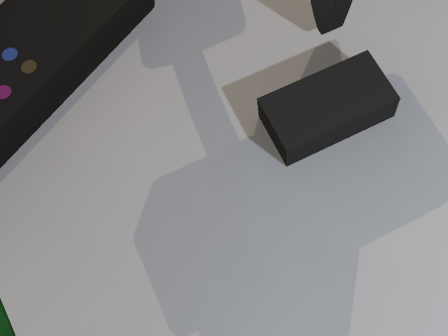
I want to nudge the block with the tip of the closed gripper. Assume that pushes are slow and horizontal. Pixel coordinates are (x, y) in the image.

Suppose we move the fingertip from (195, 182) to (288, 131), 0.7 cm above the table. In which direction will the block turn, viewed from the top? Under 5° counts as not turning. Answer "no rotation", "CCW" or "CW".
no rotation
